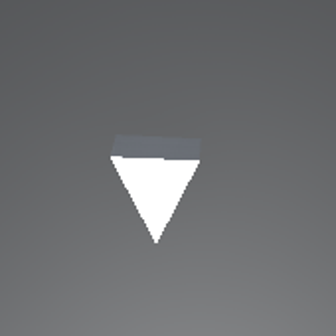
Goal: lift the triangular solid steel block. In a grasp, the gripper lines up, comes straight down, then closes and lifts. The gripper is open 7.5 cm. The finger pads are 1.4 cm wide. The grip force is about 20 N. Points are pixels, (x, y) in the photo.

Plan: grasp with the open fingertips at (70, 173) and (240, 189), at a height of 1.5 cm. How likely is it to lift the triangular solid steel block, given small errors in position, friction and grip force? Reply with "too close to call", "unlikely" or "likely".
too close to call
